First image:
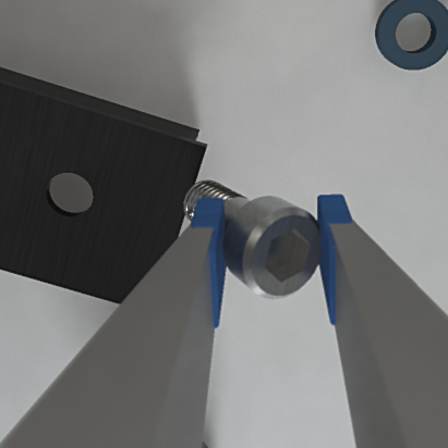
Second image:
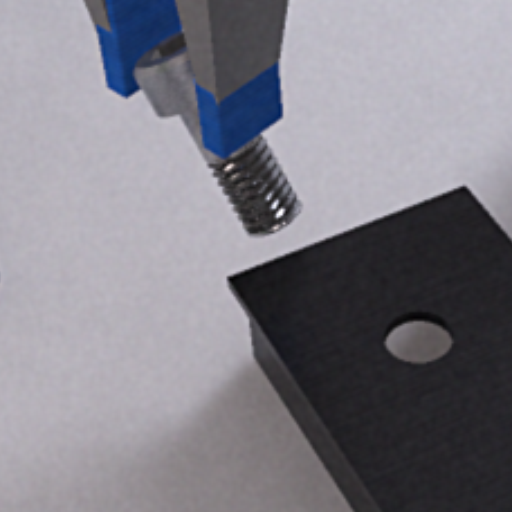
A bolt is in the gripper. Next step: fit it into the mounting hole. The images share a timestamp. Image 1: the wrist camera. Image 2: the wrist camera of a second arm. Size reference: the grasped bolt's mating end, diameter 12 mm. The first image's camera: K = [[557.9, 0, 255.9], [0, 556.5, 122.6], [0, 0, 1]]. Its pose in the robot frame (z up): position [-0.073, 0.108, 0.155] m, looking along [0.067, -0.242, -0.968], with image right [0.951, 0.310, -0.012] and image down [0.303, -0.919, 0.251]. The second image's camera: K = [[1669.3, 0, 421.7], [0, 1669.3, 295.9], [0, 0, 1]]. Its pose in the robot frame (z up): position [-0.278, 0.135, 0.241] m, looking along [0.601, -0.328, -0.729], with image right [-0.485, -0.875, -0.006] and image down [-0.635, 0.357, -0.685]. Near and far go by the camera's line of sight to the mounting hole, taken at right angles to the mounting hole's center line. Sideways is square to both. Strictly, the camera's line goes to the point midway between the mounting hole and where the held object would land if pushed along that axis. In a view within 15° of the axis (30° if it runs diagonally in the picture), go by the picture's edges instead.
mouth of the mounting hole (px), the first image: (69, 195)
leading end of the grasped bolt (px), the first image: (204, 201)
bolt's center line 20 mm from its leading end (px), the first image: (243, 226)
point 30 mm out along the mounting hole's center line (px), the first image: (20, 249)
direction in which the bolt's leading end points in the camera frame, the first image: [-0.50, -0.15, 0.85]
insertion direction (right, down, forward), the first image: [0.01, -0.25, 0.97]
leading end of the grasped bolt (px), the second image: (275, 220)
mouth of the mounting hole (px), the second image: (418, 336)
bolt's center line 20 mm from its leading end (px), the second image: (224, 129)
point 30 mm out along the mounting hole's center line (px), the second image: (417, 214)
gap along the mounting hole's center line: 5.6 mm
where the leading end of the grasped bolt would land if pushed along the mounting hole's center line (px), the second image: (277, 242)
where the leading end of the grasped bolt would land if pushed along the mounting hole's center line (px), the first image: (206, 193)
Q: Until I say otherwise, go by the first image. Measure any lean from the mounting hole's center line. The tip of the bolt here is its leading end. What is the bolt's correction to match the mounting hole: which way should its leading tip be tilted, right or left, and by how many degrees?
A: Right, 24.2 degrees
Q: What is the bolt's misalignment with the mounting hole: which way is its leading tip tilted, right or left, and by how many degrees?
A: Left, 24.2 degrees
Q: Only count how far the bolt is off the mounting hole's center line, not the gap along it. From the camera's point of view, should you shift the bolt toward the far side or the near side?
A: The far side
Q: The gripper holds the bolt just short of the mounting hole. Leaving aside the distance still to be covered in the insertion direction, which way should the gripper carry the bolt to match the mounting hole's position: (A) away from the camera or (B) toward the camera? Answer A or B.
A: A
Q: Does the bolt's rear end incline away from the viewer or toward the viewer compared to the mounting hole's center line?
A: toward
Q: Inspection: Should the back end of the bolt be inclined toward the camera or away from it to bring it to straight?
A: The back end should be inclined 20.4° away from the camera.
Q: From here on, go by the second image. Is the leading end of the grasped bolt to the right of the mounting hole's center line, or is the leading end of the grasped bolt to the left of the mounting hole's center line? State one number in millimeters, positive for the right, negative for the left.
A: -24.7
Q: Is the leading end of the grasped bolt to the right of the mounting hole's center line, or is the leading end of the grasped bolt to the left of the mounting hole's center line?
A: left
